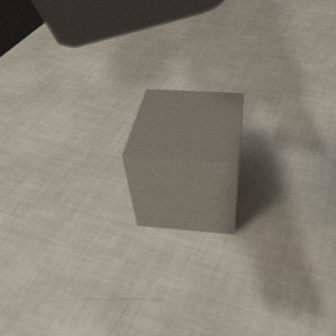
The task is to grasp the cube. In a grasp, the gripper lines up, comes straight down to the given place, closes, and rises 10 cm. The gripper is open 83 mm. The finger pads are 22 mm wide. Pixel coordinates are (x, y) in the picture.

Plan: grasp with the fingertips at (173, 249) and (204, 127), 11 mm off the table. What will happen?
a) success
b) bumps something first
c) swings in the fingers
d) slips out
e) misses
a
